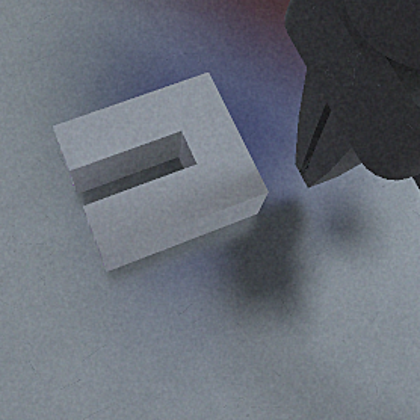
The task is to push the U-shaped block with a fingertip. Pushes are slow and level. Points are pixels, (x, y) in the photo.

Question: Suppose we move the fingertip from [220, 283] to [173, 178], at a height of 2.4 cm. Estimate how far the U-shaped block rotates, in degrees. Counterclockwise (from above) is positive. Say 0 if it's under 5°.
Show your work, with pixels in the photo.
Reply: In the photo, it goes mostly up.
The center of mass is at [163, 169]. Projected to the push's height, it's at [163, 164].
The push's line passes through the center of mass.
Pushing up, through the center of mass, slides it with almost no turn.
Answer: 0
